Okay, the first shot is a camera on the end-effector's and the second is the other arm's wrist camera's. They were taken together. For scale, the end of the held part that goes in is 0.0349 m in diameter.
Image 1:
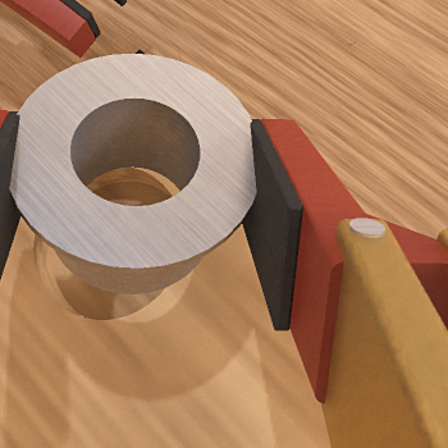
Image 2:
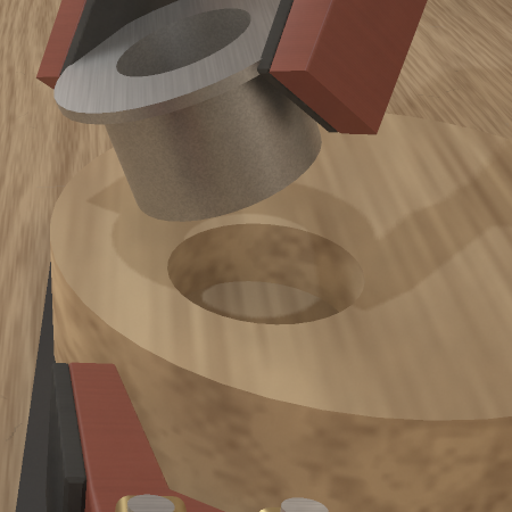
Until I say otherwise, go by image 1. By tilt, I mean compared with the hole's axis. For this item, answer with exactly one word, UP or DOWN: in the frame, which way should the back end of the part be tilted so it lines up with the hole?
DOWN
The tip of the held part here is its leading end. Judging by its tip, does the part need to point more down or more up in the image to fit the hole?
up
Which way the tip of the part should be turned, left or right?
It should be turned to the right.
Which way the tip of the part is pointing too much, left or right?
It points too much to the left.
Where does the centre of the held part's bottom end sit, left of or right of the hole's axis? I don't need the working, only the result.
right
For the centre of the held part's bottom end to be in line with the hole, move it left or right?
left
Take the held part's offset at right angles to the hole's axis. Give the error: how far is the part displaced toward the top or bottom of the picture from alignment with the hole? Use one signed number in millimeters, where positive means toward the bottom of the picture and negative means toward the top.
-1 mm
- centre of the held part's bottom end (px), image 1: [131, 215]
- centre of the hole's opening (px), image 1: [107, 239]
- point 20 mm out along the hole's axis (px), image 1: [81, 218]
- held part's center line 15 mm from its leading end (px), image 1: [134, 177]
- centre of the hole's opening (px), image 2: [264, 269]
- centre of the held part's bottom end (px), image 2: [226, 166]
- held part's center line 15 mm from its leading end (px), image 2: [200, 92]
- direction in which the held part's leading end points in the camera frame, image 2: [0.37, 0.77, 0.52]
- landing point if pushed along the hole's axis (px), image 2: [219, 251]
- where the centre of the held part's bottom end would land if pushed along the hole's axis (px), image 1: [150, 234]
